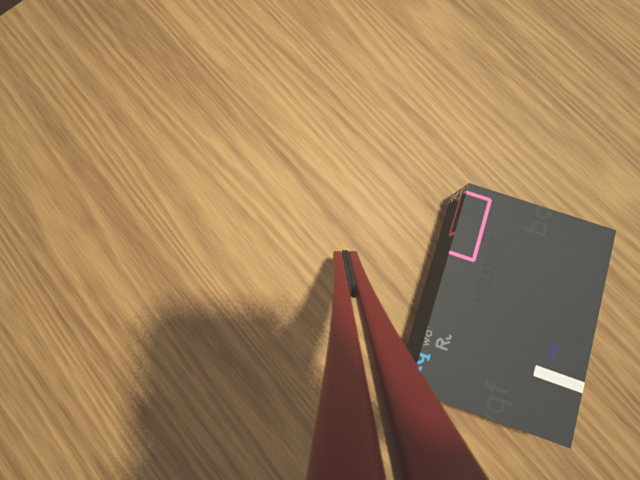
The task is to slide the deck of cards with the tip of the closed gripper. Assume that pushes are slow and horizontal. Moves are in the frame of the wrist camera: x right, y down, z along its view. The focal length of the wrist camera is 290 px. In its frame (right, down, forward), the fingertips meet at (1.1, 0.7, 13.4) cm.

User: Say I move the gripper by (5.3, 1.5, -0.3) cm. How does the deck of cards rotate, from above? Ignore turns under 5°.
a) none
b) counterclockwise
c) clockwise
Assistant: a

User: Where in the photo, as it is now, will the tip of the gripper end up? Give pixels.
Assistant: (461, 290)

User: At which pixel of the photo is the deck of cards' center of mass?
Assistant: (503, 305)

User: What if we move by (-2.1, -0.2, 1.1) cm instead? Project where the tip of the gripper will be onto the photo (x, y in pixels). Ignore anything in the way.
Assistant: (300, 250)
